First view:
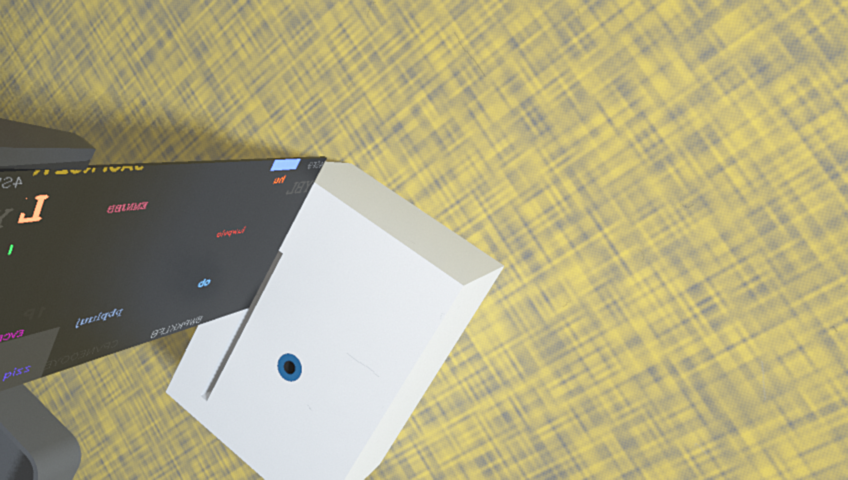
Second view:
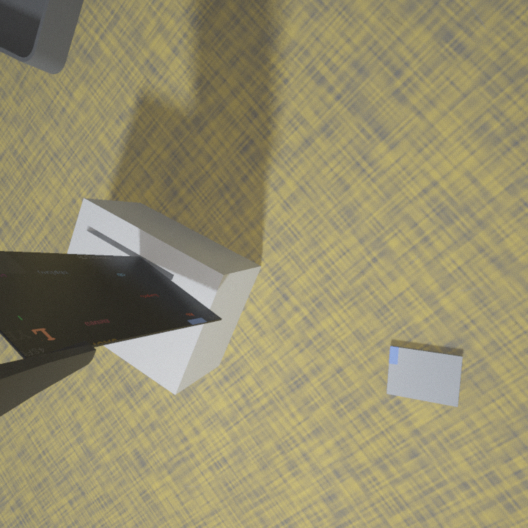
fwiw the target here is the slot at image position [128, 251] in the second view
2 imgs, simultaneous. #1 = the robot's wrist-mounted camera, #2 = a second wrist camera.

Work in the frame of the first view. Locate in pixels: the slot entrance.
(240, 327)

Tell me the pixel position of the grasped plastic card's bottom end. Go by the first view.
(285, 236)

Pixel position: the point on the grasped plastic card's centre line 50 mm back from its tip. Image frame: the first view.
(134, 267)

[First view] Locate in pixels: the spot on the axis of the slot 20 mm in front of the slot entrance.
(194, 342)

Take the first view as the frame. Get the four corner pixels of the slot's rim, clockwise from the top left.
(275, 247), (283, 253), (206, 401), (200, 395)

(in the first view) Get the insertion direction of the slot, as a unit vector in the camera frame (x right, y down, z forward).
[0.36, -0.08, 0.93]

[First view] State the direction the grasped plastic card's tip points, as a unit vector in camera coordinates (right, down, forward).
[0.45, -0.14, 0.88]

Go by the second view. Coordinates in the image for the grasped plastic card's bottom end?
(178, 286)

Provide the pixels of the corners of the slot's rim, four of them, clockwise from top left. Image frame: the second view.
(88, 225), (174, 274), (172, 280), (86, 230)

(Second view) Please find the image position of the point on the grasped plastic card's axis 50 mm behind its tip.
(85, 292)

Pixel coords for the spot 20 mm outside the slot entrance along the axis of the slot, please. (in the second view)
(96, 254)

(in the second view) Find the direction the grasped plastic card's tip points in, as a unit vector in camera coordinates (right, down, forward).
[0.43, 0.02, 0.90]

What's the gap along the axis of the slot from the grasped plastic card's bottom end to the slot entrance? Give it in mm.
3 mm

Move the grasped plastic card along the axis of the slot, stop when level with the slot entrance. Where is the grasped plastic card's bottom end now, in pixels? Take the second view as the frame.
(182, 285)

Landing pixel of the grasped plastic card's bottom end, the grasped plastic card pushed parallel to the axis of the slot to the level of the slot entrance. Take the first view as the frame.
(291, 235)

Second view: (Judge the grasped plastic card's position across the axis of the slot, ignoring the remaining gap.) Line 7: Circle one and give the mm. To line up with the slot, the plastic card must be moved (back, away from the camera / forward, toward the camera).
Back, away from the camera, 28 mm

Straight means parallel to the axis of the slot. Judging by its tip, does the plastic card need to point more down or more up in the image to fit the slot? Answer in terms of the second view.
up

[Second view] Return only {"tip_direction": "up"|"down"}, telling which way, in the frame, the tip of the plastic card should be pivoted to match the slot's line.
{"tip_direction": "up"}

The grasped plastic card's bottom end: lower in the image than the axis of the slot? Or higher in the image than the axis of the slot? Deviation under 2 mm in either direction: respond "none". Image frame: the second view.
lower

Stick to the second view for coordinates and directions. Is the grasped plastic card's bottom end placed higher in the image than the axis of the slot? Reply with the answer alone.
no

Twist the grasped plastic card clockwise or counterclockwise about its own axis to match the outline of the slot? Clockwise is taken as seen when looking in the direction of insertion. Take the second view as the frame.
counterclockwise

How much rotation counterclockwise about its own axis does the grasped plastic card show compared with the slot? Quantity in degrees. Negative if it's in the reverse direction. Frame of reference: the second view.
-4

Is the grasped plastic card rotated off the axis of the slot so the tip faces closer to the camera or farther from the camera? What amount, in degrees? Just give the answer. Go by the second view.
closer, 3°

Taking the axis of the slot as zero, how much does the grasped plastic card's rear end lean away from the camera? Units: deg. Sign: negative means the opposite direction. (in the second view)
3

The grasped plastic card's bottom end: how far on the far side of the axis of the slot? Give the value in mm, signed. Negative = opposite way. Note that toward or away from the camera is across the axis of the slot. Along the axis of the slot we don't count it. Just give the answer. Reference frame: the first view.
-25

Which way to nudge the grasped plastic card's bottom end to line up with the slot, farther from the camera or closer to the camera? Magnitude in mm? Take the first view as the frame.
farther, 25 mm
